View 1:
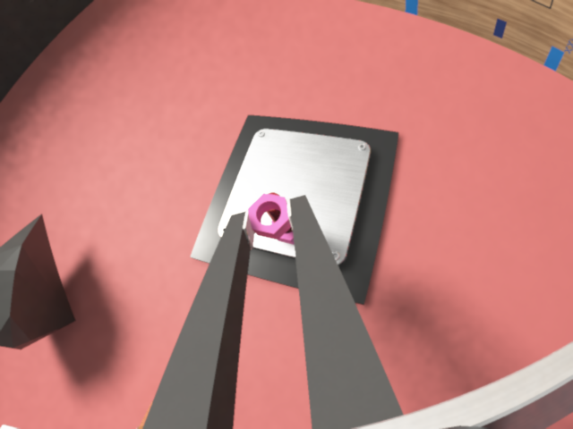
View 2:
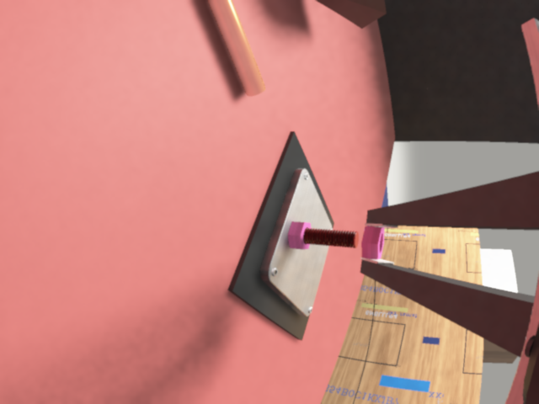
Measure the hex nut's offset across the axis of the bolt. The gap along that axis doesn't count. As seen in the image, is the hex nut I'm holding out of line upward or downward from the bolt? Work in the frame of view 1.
downward
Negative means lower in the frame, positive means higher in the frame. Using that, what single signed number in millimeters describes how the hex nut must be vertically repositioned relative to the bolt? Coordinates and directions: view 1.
+12.7 mm
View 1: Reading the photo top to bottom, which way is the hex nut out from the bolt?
Toward the bottom
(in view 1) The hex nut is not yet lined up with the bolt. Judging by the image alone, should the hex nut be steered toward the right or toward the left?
Toward the left
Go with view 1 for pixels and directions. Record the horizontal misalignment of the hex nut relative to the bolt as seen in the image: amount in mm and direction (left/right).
3.1 mm right
